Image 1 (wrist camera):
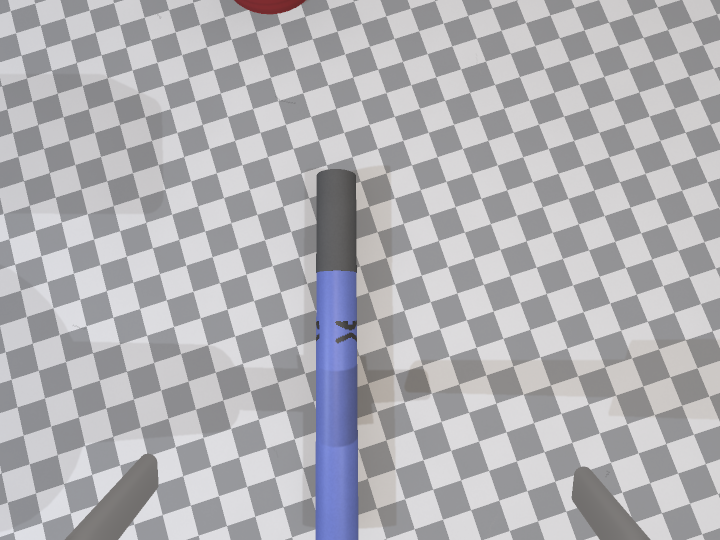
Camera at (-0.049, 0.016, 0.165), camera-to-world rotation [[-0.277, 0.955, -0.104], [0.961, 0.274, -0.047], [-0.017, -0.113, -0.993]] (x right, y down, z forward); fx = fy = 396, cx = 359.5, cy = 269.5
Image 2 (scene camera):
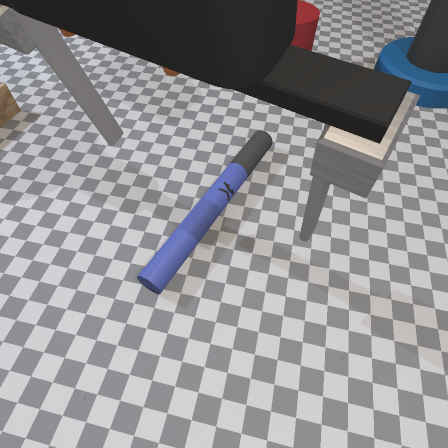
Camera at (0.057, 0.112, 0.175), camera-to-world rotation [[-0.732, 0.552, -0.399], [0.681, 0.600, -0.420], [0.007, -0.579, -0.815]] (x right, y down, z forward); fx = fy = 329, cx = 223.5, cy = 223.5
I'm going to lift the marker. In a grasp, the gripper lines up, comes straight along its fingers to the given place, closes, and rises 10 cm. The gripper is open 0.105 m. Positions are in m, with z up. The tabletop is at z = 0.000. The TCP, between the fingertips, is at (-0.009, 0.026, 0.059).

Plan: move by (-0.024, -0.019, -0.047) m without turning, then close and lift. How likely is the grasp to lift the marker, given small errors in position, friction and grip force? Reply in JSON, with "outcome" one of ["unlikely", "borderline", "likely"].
{"outcome": "borderline"}

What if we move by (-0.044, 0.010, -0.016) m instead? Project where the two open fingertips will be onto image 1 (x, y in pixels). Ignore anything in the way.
(264, 316) and (608, 324)

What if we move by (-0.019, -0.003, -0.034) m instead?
(221, 375) and (524, 383)

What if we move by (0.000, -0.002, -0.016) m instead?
(180, 446) and (534, 457)

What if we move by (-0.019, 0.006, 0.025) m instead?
(153, 432) and (685, 448)

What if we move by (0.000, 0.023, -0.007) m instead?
(251, 485) and (640, 497)

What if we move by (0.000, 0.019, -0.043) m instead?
(269, 440) and (561, 448)
